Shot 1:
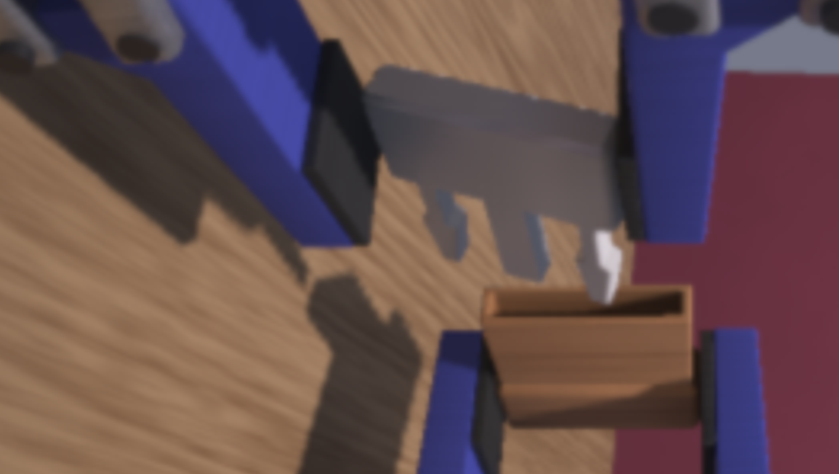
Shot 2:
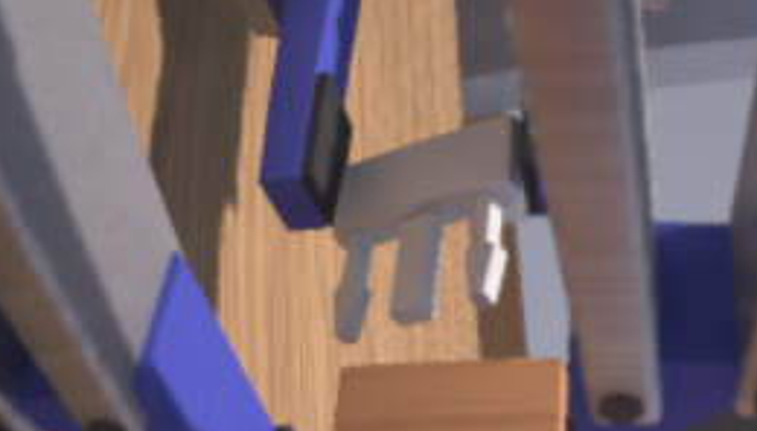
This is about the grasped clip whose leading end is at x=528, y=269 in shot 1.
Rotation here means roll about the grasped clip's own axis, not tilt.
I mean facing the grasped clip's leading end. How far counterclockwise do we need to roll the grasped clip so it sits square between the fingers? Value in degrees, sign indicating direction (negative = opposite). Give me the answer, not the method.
-18
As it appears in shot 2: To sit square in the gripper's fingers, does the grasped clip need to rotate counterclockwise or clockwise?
clockwise
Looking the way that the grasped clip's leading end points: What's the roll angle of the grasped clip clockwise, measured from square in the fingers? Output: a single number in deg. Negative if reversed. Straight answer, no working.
18
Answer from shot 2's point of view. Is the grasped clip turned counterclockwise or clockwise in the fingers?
counterclockwise
